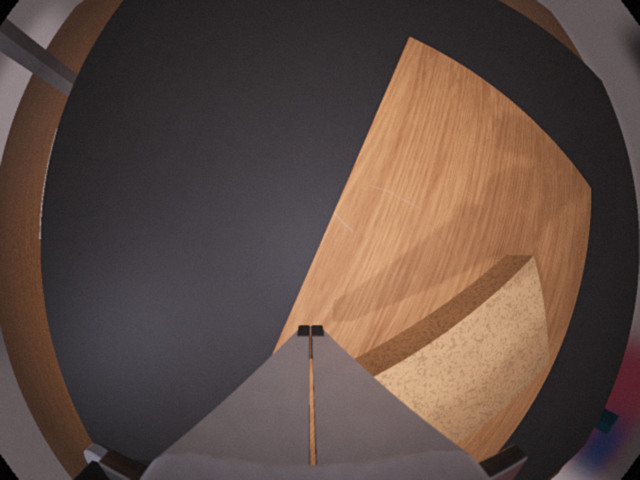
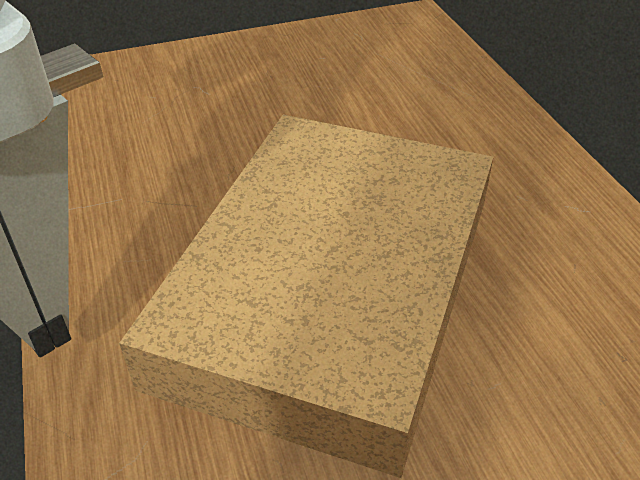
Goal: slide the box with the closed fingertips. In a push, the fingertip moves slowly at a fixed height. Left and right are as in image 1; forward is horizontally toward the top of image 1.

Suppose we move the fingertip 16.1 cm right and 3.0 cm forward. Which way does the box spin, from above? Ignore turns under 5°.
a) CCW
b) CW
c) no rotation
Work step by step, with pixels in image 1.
The push goes from (310, 336) to (527, 270).
In image 1, it goes mostly right.
The center of mass is at (466, 372).
The push's line passes above the center of mass.
Pushing right, above the center of mass, turns it clockwise.
Answer: b

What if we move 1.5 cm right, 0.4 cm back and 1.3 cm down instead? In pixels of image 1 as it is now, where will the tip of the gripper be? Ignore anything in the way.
(335, 333)
